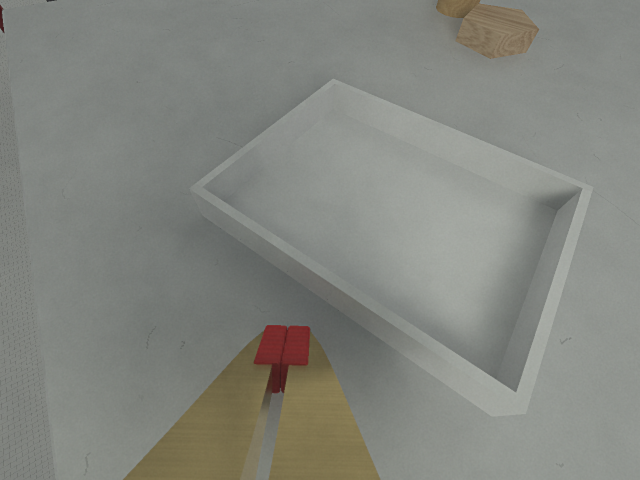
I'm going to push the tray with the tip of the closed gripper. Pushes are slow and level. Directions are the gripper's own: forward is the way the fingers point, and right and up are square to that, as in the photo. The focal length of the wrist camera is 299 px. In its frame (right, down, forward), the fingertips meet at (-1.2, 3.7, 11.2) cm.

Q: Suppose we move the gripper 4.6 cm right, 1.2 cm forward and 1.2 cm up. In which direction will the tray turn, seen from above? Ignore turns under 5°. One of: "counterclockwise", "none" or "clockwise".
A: counterclockwise
